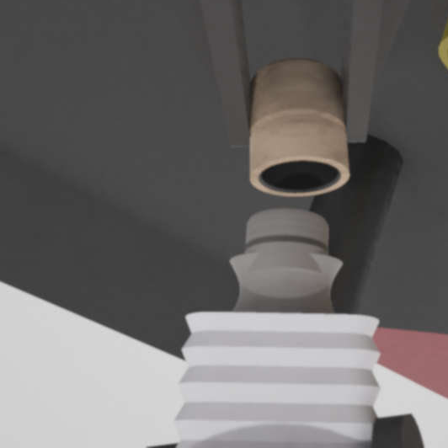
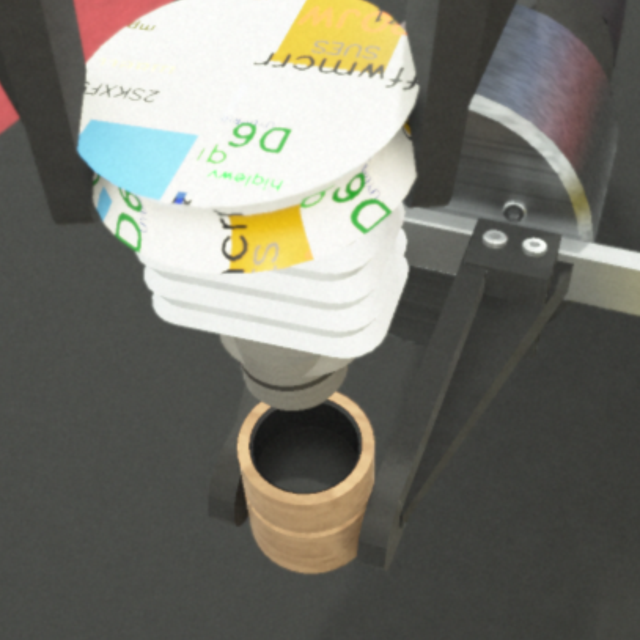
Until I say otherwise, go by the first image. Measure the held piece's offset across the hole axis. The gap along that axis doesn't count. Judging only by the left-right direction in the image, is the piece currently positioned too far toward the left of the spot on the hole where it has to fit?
Yes
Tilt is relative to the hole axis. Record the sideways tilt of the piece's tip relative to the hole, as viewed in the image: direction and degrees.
Right, 4°
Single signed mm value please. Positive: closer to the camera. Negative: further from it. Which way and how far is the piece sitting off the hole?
5.0
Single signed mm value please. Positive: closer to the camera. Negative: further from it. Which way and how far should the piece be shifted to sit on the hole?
-5.0
